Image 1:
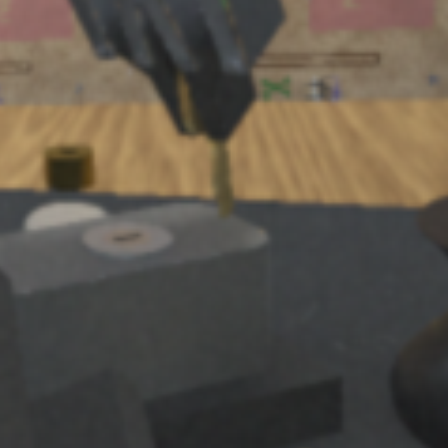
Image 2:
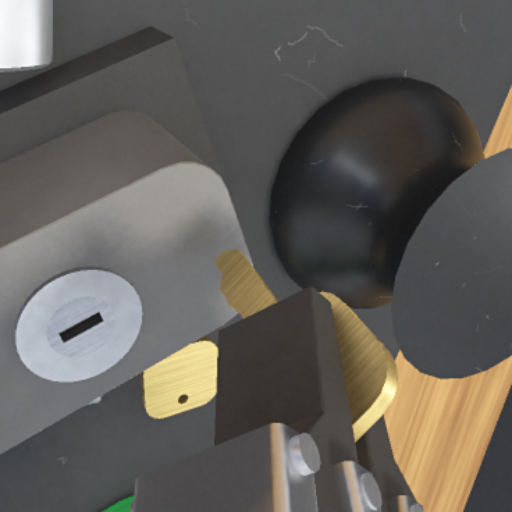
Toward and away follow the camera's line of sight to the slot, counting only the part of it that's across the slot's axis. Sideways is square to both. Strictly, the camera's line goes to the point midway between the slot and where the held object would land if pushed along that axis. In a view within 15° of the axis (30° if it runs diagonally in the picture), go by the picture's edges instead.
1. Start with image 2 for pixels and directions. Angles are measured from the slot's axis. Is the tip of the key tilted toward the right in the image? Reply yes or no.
yes

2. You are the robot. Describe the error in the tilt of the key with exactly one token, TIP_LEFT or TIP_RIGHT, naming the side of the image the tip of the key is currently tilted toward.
TIP_RIGHT

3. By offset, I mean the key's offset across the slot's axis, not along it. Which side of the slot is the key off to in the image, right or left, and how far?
Right, 33.2 mm

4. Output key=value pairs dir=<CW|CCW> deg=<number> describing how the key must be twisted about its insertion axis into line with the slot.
dir=CW deg=25

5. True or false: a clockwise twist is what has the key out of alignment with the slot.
False
